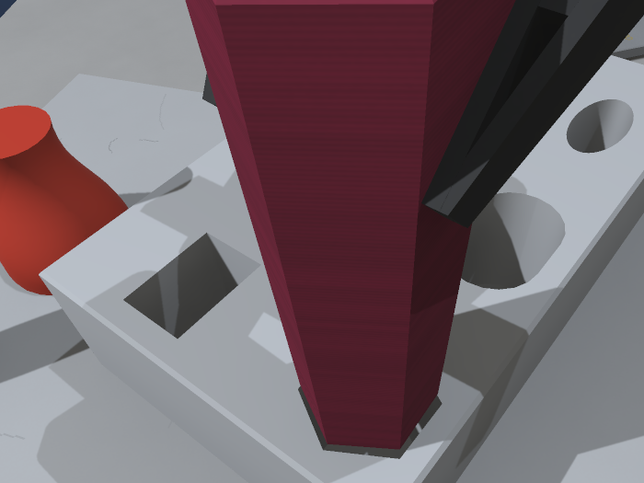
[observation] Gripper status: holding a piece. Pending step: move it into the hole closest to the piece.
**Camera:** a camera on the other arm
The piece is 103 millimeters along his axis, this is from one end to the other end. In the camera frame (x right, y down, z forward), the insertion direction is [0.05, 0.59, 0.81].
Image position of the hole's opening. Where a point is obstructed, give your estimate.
(368, 396)
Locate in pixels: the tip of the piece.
(368, 390)
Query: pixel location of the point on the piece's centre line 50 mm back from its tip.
(361, 266)
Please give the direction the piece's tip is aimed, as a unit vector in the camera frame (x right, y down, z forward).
[0.06, 0.49, 0.87]
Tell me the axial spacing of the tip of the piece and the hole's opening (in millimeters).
3.1 mm
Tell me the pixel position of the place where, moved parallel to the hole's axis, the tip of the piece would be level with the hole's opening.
(368, 396)
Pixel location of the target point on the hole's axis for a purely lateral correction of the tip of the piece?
(368, 389)
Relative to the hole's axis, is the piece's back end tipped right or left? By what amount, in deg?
Left, 1°
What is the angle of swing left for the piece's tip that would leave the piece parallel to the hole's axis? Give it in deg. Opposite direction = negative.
1
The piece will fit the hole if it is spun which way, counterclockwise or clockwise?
clockwise
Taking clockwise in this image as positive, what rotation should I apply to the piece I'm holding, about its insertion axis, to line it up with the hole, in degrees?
+2°
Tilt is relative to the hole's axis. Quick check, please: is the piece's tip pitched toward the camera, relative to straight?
No
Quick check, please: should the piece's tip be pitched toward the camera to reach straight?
Yes
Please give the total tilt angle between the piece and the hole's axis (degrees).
6°
